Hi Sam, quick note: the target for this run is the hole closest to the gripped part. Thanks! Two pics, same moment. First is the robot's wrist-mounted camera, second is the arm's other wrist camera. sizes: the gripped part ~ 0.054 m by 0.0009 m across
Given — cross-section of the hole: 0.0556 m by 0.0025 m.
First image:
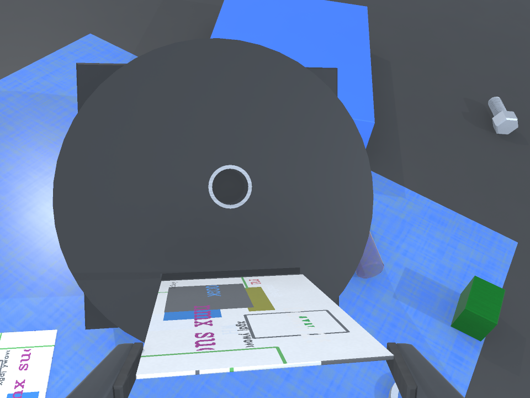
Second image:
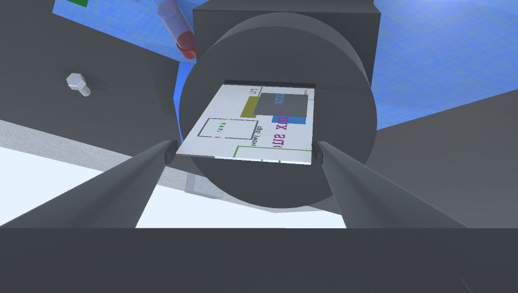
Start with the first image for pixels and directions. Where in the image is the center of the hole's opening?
(231, 273)
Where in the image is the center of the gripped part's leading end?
(233, 278)
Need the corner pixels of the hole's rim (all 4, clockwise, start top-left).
(160, 273), (300, 267), (300, 273), (160, 280)
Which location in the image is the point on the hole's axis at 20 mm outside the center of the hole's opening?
(236, 284)
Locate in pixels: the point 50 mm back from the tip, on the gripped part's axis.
(249, 316)
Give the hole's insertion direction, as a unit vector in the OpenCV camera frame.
[-0.15, -0.05, 0.99]
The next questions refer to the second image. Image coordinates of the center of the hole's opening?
(269, 83)
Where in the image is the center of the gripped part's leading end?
(267, 87)
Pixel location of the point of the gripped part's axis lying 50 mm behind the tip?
(255, 122)
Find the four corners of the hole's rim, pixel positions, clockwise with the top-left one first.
(224, 79), (316, 83), (315, 87), (224, 83)
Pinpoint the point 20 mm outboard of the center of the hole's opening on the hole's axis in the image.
(265, 95)
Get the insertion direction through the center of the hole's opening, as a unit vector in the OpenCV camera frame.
[0.14, -0.46, 0.88]
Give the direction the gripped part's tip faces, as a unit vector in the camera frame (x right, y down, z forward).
[0.14, -0.46, 0.88]
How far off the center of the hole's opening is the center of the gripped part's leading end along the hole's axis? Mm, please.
7.9 mm
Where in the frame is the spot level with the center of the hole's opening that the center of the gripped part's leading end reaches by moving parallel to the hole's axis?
(269, 82)
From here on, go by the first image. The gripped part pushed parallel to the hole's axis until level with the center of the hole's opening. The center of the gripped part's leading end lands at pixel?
(231, 274)
